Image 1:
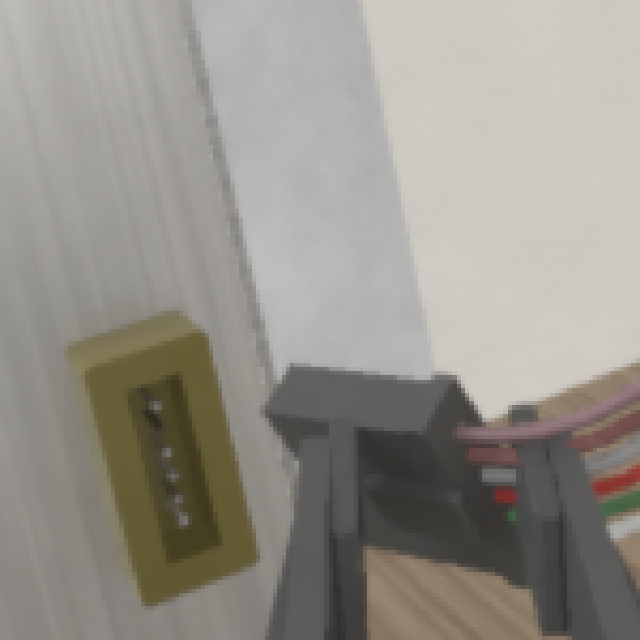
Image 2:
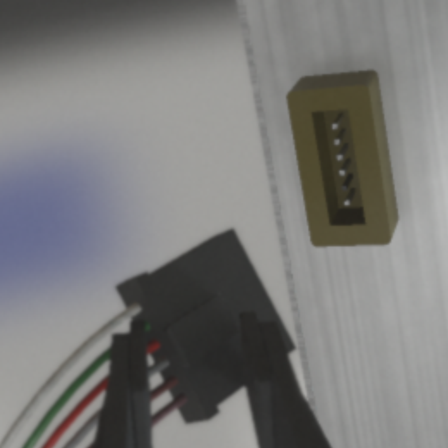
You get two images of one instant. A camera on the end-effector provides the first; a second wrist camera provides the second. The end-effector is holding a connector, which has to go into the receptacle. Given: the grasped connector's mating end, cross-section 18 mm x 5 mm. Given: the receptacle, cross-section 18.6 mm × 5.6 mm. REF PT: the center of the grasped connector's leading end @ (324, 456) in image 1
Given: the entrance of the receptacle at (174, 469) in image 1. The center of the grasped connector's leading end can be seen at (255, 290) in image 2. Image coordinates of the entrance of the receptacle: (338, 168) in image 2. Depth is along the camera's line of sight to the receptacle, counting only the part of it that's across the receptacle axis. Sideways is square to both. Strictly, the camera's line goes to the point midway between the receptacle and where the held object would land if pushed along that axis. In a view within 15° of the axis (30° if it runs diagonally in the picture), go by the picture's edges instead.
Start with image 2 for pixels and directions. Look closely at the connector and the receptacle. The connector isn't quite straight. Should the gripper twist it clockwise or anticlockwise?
clockwise
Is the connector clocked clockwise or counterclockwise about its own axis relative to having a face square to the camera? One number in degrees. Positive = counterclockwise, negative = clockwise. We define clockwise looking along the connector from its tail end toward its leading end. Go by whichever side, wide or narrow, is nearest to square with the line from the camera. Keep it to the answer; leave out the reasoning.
-9
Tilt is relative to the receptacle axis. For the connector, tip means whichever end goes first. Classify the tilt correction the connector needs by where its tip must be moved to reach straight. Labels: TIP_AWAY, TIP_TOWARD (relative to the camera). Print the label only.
TIP_AWAY
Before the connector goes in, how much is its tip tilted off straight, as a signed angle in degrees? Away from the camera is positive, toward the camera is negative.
-17°
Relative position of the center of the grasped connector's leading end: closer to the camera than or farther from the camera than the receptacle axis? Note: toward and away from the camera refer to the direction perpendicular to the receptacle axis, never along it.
Farther
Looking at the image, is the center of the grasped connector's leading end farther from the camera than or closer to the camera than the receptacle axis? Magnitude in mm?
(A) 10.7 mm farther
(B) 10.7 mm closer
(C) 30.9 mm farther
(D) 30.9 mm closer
A
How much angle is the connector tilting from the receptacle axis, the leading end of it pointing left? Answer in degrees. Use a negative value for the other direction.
-21
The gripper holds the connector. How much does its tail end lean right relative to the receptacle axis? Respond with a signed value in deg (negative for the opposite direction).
-21
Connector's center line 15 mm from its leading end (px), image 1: (466, 480)
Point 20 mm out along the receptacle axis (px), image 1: (241, 550)
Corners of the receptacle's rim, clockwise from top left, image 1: (125, 391), (180, 372), (222, 545), (168, 565)
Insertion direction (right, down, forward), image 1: [-0.39, -0.13, 0.91]
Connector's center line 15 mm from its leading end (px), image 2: (175, 342)
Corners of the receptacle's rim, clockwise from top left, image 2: (311, 111), (348, 108), (366, 224), (329, 226)
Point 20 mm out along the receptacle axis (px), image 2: (309, 222)
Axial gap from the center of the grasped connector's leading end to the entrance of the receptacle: 24.4 mm
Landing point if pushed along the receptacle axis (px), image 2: (297, 217)
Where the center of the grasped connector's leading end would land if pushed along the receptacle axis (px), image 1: (231, 371)
